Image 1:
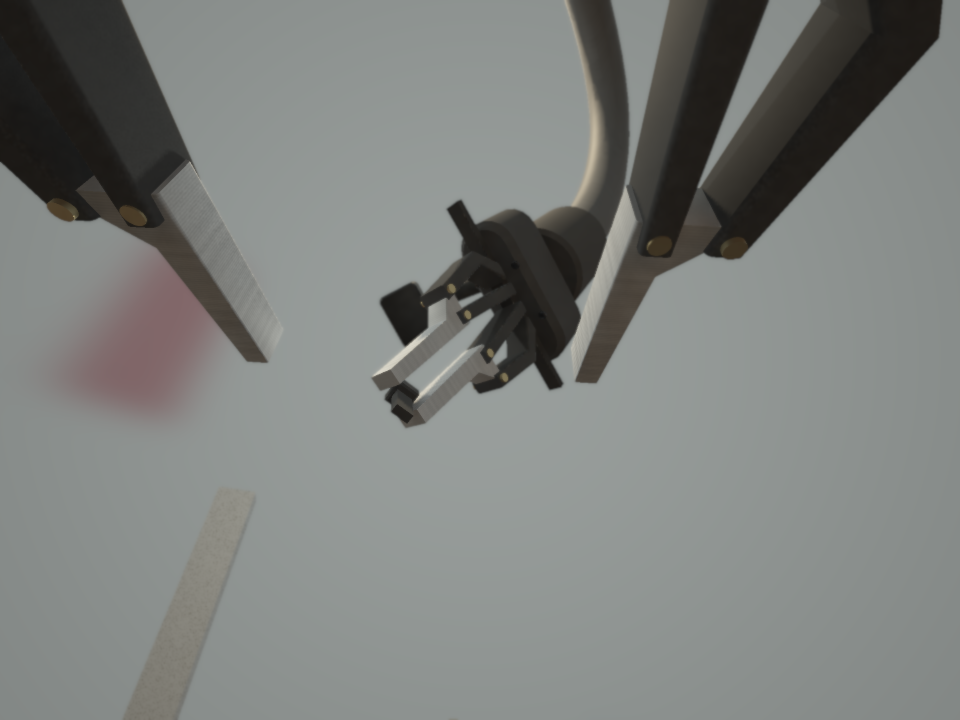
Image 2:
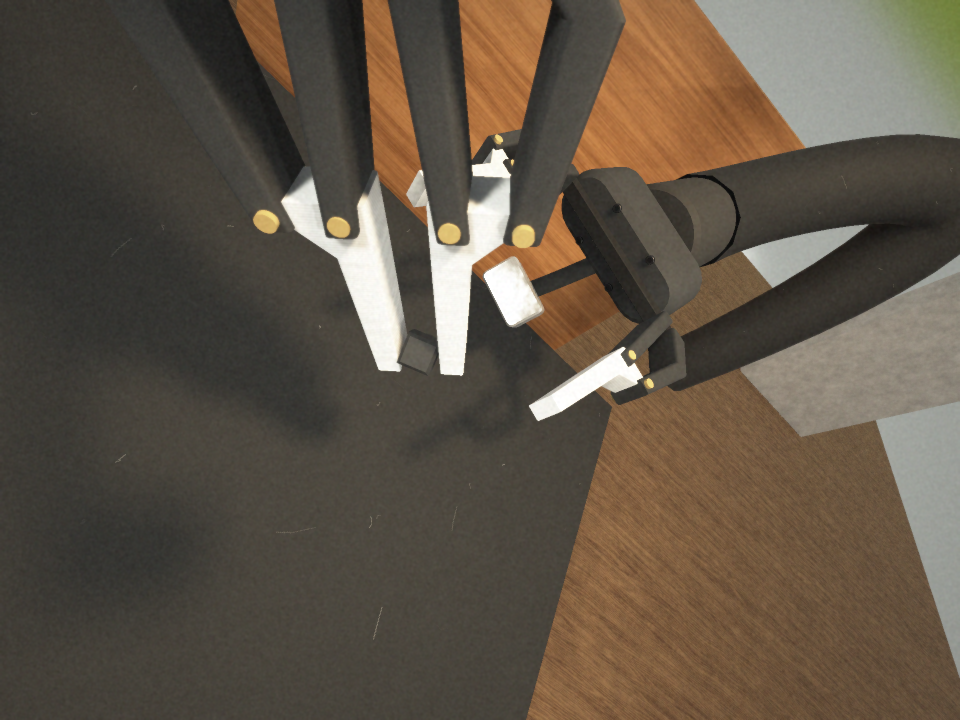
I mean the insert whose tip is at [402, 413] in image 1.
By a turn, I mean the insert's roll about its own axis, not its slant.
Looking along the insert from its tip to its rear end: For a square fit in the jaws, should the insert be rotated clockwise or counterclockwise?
Clockwise
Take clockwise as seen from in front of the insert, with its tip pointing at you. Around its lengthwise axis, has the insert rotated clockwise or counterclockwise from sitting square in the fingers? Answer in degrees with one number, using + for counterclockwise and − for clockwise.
+20
